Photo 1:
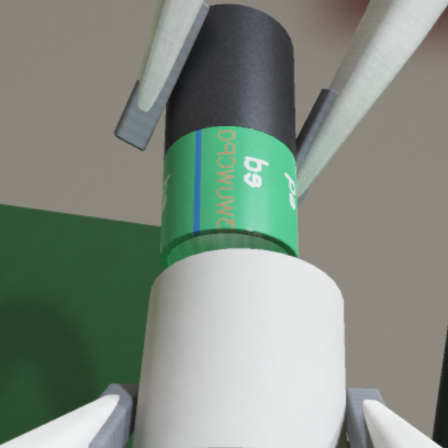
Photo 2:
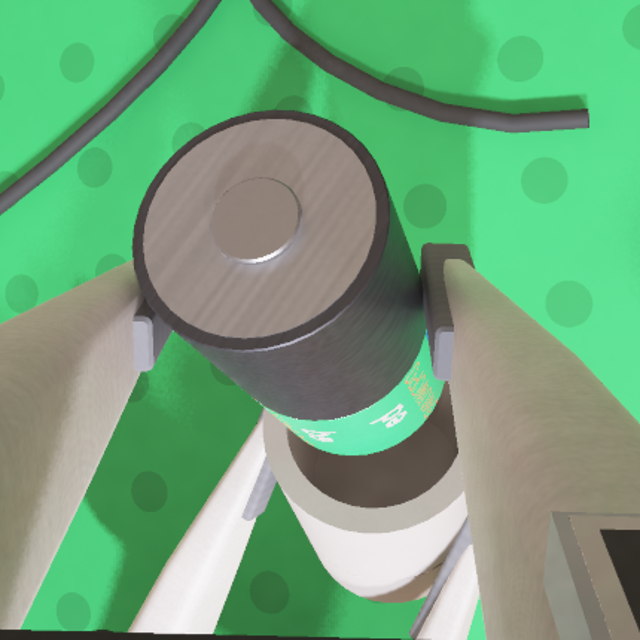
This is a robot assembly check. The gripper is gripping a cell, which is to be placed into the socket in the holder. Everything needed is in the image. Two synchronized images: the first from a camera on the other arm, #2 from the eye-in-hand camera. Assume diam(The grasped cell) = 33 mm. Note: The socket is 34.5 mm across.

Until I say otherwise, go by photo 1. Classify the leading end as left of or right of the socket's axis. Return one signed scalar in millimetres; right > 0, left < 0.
-5
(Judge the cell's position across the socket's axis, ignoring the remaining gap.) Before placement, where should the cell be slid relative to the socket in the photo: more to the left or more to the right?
It should be slid more to the right.
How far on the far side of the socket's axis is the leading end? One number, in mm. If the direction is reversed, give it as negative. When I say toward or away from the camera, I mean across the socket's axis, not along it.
3
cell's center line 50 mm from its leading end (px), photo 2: (282, 257)
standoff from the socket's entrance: 14 mm
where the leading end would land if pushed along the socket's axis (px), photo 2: (363, 393)
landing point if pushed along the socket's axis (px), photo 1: (226, 314)
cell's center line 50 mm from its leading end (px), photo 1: (231, 88)
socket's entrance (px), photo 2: (375, 418)
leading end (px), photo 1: (229, 264)
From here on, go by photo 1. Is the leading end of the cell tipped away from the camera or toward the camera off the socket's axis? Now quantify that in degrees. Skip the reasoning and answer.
away, 9°
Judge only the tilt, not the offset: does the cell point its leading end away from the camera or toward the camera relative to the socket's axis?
away
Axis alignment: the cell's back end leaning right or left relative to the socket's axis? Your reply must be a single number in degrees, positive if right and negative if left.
-3
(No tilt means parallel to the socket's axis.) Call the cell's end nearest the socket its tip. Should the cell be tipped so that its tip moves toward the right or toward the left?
Its tip should move toward the left.
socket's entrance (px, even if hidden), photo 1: (247, 307)
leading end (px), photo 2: (357, 365)
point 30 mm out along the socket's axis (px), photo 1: (251, 203)
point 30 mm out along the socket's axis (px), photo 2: (362, 354)
